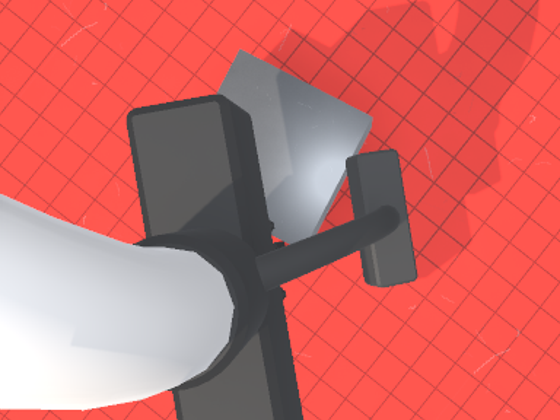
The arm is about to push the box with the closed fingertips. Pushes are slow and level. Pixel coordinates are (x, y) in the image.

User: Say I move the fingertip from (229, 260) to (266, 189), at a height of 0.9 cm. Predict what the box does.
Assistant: It slides along with almost no turn.
